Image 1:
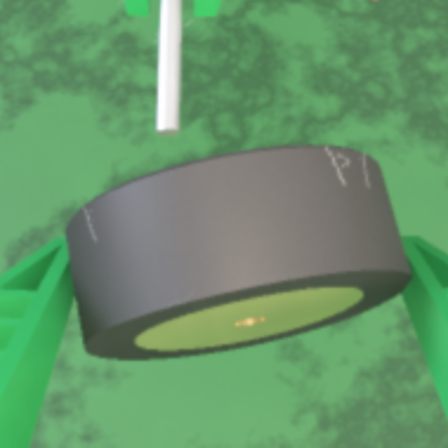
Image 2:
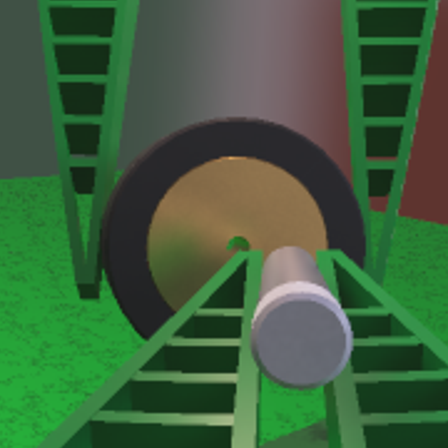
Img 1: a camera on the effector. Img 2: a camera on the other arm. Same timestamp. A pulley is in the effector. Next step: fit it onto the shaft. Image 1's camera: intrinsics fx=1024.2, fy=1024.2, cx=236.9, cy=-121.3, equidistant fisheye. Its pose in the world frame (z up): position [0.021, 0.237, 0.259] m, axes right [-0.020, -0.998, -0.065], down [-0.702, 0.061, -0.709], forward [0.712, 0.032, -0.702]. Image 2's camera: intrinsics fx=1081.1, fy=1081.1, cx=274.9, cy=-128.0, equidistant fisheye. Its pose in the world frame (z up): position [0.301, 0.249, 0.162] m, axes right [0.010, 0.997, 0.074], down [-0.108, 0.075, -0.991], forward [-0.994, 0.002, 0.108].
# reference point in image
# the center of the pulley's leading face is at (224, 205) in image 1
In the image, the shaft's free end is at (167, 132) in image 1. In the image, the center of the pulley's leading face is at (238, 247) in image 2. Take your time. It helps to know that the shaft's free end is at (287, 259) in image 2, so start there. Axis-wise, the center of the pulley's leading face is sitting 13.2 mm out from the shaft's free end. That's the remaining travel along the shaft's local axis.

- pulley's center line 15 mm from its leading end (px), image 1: (244, 295)
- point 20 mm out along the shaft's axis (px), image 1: (165, 248)
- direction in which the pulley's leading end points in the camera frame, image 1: [-0.21, -0.80, 0.56]
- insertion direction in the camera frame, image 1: [-0.01, -0.82, 0.57]
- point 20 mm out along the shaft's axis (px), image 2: (286, 252)
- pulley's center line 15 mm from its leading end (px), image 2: (226, 243)
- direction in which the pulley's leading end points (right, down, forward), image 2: [0.20, -0.28, -0.94]
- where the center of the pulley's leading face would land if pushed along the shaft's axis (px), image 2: (236, 252)
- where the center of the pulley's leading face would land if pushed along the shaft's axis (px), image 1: (223, 129)
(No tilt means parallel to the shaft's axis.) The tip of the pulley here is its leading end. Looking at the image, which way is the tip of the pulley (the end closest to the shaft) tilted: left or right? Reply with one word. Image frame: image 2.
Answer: right
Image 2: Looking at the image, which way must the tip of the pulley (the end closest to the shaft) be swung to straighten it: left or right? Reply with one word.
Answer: left
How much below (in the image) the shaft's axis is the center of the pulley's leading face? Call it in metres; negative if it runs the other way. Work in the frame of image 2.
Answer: -0.0013
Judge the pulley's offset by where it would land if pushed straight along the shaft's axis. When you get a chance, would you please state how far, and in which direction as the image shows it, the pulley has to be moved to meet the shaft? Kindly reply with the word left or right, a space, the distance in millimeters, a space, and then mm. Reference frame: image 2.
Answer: right 9.2 mm
